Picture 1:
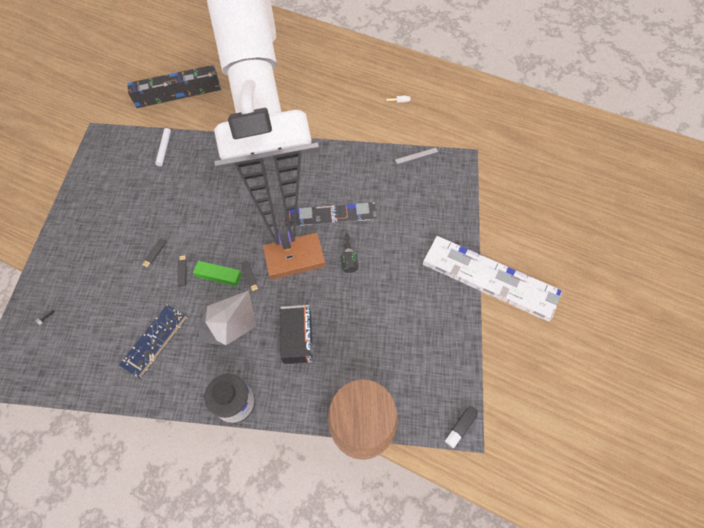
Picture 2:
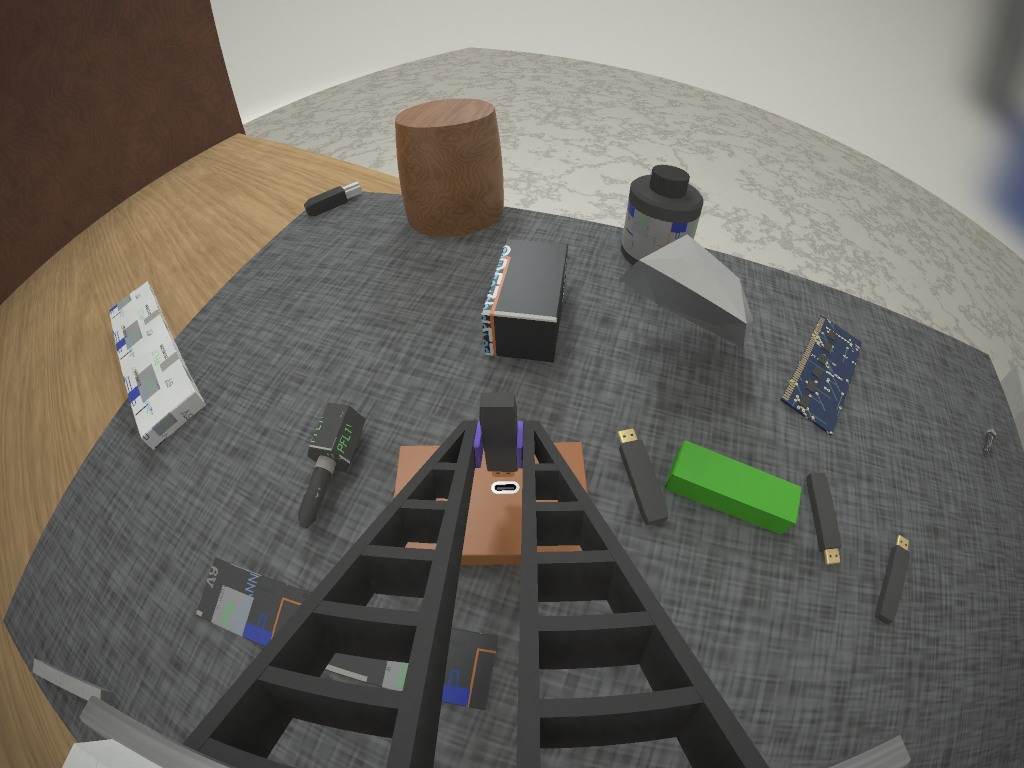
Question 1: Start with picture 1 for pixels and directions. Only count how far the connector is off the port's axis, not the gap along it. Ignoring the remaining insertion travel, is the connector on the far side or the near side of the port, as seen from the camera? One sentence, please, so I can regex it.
It is on the far side.

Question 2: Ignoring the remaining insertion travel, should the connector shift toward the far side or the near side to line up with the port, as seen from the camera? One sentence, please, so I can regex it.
It should shift toward the near side.

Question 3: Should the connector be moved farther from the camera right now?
No
